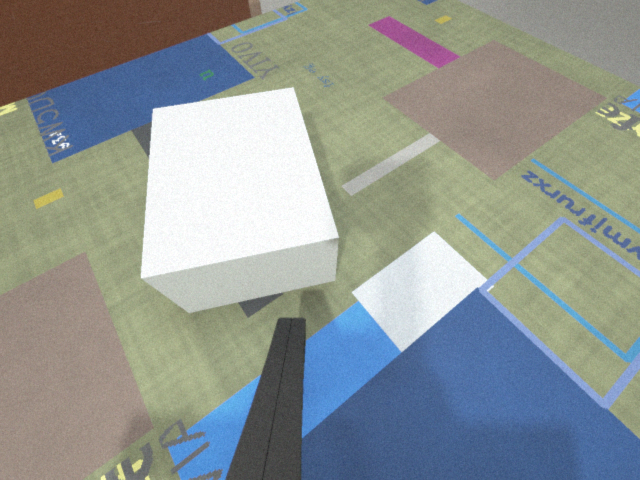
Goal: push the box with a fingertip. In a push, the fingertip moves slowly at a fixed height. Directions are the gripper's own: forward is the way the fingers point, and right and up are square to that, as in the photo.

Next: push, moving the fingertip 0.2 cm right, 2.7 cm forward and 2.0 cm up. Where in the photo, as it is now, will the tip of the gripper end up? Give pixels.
(305, 231)

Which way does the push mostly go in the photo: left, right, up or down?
up

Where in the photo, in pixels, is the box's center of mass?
(243, 194)

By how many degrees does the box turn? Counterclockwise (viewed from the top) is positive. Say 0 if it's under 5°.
11

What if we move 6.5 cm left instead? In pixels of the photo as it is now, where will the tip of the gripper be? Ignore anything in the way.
(83, 321)

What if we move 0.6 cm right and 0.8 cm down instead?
(312, 346)
